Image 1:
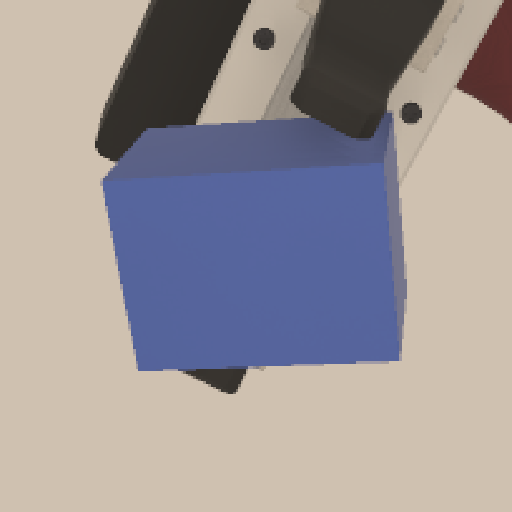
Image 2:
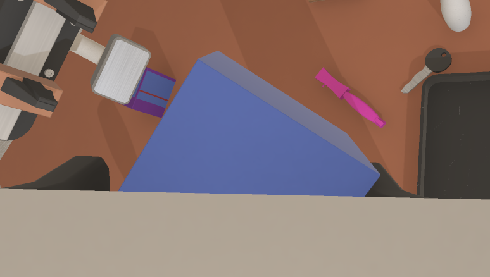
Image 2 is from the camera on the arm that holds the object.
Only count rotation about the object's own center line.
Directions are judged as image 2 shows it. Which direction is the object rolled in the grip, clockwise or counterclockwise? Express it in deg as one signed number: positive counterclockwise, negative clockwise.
-32
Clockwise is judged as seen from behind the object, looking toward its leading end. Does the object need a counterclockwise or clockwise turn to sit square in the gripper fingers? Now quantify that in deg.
Counterclockwise, 32°
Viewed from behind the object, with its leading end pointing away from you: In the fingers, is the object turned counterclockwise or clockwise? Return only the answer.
Clockwise
